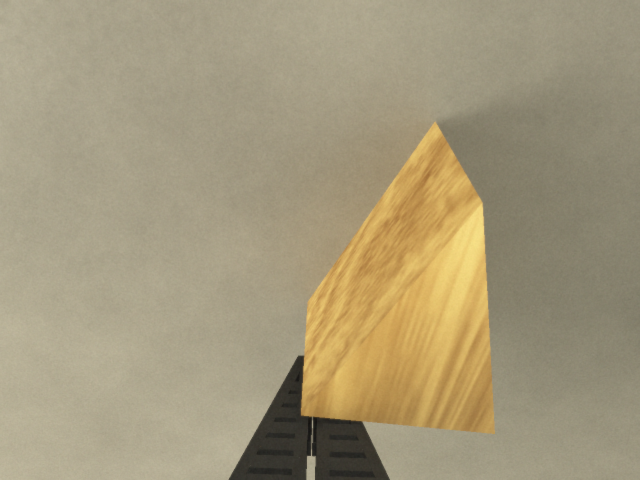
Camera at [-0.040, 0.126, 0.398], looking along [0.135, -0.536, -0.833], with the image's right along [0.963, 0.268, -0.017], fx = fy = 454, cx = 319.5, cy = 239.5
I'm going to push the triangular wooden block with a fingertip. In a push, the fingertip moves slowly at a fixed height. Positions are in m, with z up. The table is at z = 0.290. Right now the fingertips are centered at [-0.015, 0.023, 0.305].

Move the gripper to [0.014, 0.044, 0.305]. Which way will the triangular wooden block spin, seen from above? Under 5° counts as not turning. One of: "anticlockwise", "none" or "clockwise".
anticlockwise

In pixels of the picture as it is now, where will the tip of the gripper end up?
[432, 332]

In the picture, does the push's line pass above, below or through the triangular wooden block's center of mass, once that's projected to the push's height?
Below it
